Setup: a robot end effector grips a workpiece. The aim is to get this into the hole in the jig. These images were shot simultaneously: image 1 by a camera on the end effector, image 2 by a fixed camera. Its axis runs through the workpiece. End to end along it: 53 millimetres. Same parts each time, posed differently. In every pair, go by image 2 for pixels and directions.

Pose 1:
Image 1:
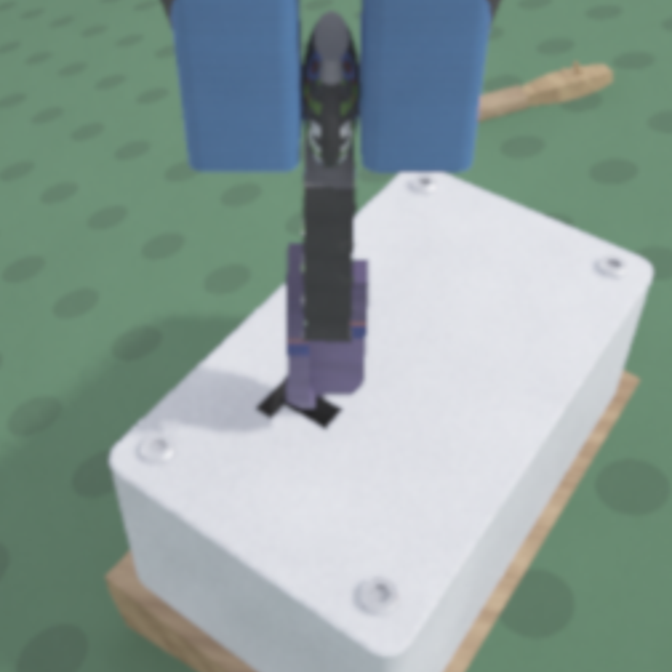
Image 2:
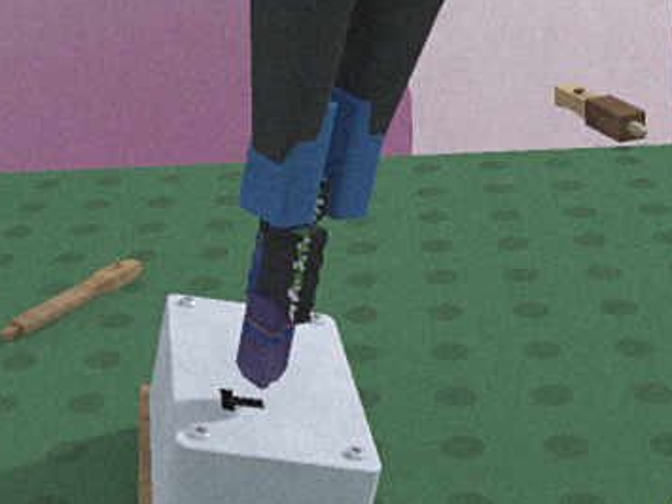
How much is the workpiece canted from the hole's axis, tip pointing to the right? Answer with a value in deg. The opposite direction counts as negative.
0

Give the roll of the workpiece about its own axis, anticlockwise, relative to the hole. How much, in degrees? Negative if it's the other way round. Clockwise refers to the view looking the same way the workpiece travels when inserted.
35

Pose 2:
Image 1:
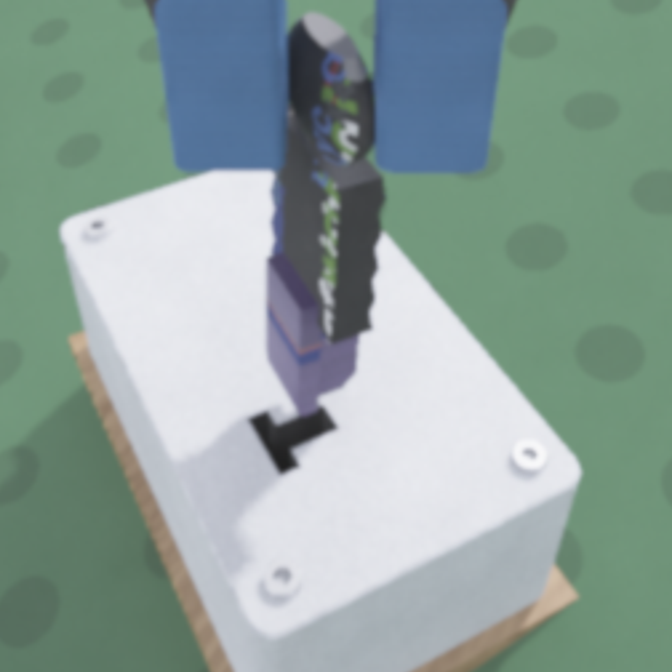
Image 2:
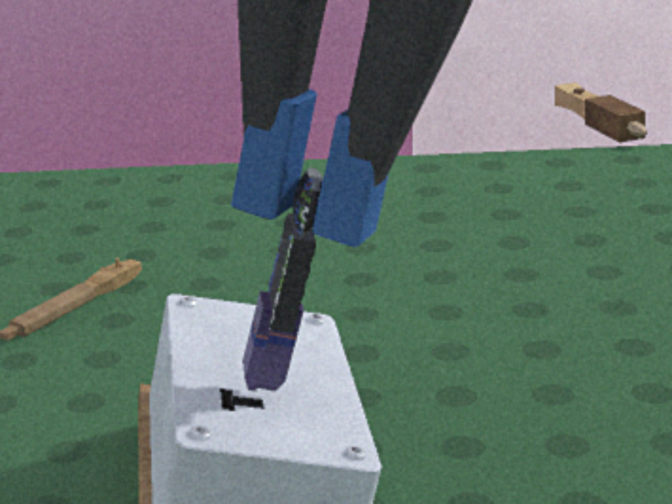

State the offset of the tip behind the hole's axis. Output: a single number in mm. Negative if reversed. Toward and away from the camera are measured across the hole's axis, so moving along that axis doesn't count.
3.6

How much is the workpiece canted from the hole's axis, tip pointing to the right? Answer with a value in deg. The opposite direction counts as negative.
-3

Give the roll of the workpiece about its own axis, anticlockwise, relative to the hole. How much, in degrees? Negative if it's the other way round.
-2

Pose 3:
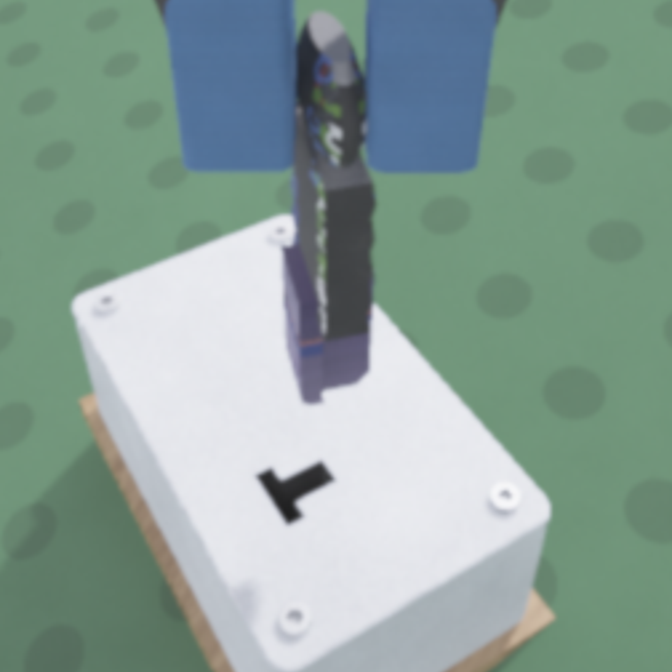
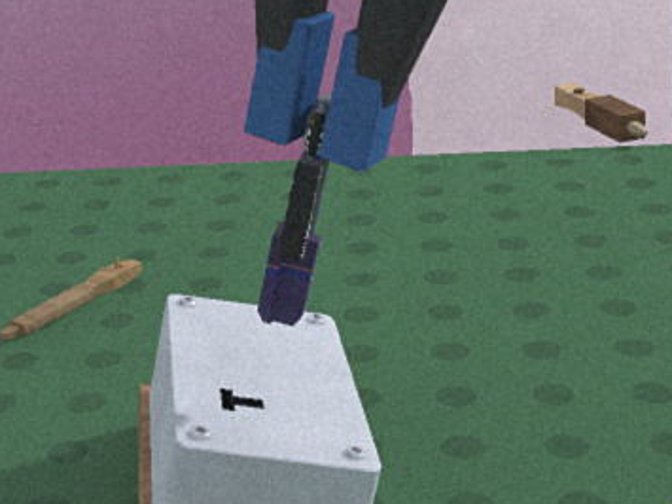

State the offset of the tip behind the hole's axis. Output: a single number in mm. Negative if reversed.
-0.7

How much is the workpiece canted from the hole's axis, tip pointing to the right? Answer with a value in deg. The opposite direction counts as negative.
0

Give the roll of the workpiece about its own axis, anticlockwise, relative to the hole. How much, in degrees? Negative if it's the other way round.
-17

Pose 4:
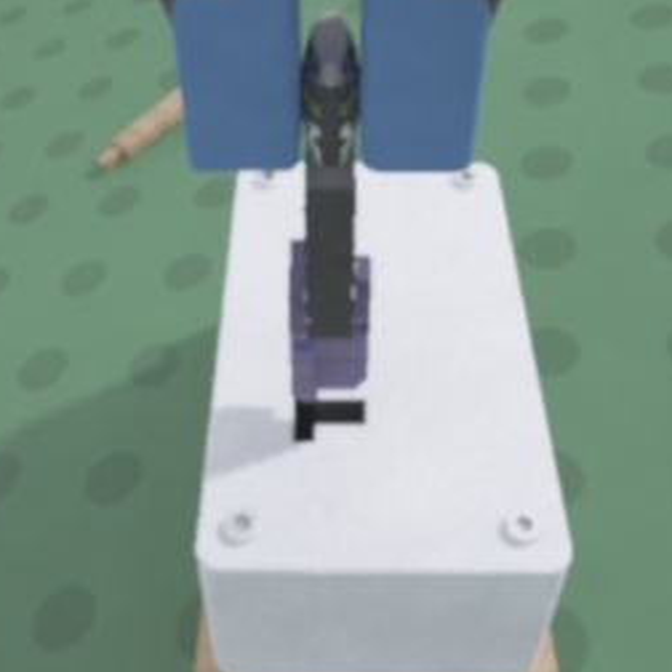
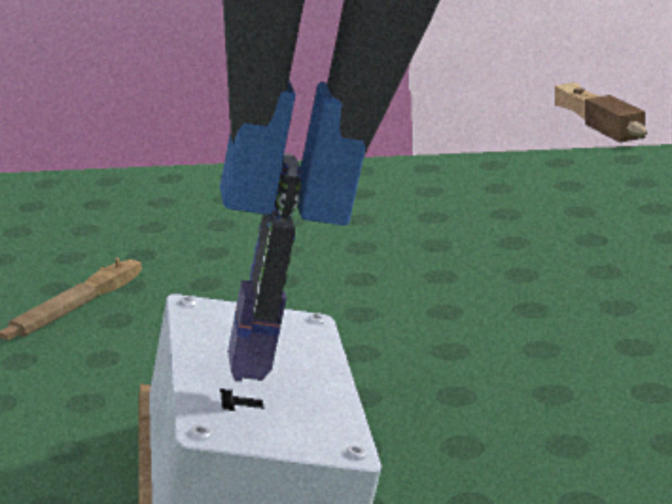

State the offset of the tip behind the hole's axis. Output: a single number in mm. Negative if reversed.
0.0

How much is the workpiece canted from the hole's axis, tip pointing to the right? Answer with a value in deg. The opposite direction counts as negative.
0

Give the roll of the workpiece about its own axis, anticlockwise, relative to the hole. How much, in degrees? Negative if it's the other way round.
0
